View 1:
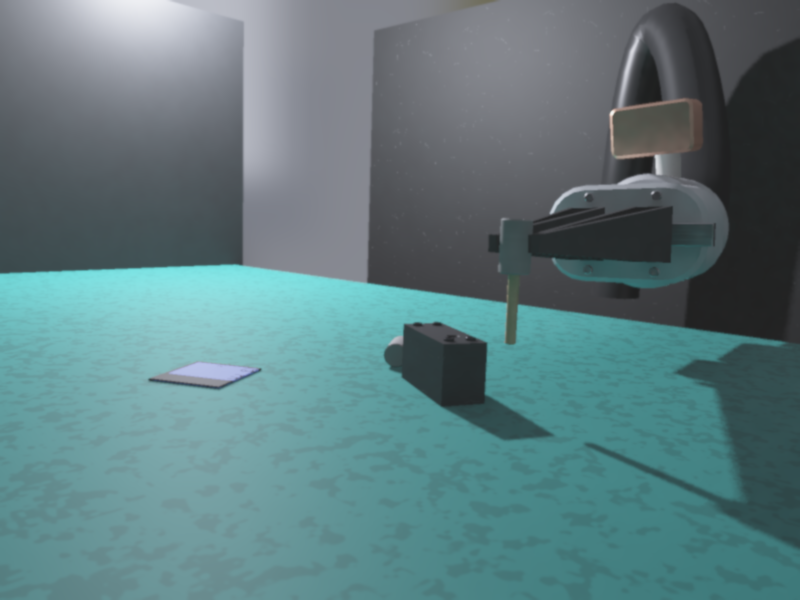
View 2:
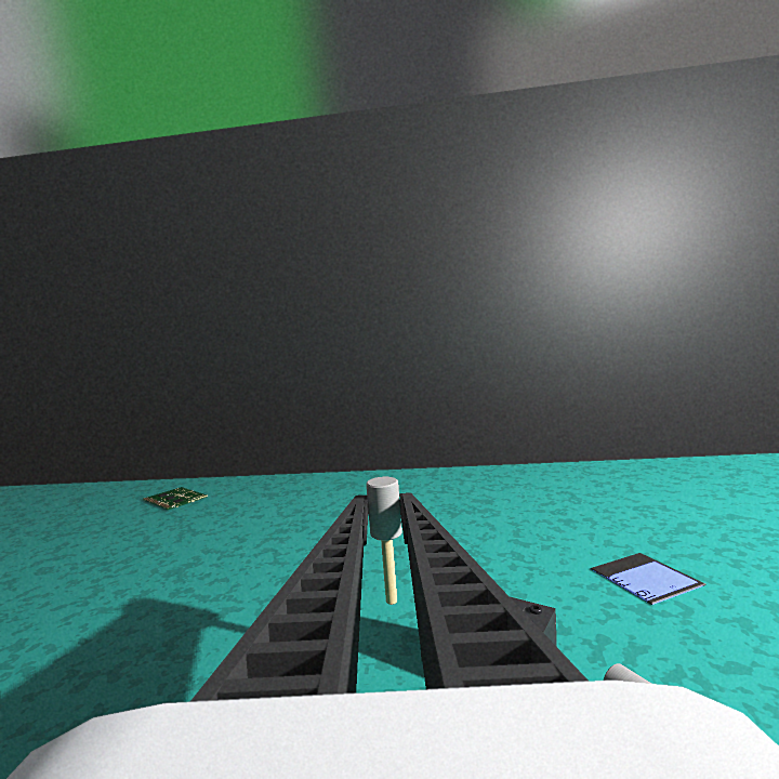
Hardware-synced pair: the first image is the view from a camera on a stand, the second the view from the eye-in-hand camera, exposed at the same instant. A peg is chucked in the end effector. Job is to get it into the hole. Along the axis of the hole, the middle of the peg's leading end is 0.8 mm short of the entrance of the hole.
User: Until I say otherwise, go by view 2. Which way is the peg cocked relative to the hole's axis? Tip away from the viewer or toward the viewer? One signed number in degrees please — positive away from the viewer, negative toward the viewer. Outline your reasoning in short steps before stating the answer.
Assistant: If it were straight, the peg would be seen about 59° from end-on
It's seen about 59° from end-on
Its top leans 59 - 59 = 0°
Final answer: 0
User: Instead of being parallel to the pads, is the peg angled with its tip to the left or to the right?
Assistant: Right
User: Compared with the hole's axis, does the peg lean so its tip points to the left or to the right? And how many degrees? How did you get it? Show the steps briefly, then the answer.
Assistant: Tip at (391, 602)
30 mm back along its center line: (385, 524)
If it were straight, that would be at (385, 524)
The difference has a component of 0.0 px to the left
At about 2.76 px/mm, that's 0.0 / 2.76 = 0.0 mm
Its top leans asin(0.0 / 30) = 0° that way
Final answer: 0 deg
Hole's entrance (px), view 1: (453, 336)
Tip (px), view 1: (510, 344)
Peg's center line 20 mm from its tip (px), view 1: (513, 290)
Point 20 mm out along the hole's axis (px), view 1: (455, 285)
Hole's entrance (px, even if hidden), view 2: (462, 601)
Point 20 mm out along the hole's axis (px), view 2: (459, 549)
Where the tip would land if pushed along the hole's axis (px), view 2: (391, 604)
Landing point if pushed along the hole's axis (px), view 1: (510, 346)
